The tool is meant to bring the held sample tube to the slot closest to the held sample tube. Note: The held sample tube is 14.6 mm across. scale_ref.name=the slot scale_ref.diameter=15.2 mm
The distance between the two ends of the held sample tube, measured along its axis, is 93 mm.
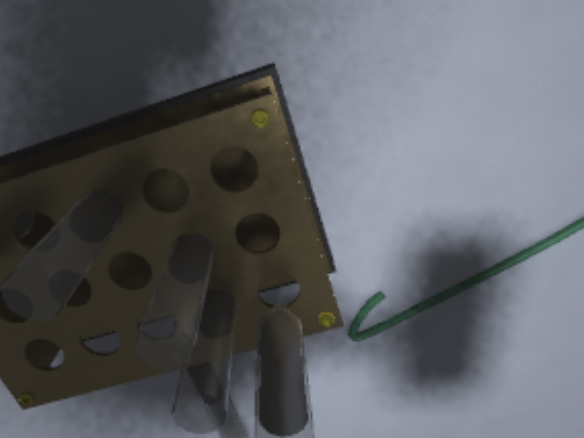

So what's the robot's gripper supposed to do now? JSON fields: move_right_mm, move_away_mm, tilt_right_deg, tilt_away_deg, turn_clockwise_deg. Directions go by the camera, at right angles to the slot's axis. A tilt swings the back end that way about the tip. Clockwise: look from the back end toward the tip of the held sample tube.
{"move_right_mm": 0.0, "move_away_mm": -3.4, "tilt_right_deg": 0, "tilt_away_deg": 2, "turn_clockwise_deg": 0}
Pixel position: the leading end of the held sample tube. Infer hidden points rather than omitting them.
(279, 308)
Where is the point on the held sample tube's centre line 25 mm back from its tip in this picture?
(280, 352)
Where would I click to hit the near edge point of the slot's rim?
(277, 272)
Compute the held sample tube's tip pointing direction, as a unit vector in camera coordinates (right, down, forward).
[0.00, -0.41, 0.91]
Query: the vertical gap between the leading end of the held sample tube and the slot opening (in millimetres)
6.1 mm
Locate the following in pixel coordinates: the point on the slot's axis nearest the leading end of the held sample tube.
(278, 299)
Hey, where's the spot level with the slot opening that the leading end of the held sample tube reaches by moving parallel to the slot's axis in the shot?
(278, 298)
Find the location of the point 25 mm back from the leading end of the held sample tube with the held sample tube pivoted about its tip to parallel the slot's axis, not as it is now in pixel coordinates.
(280, 354)
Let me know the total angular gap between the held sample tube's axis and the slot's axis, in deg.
2 degrees
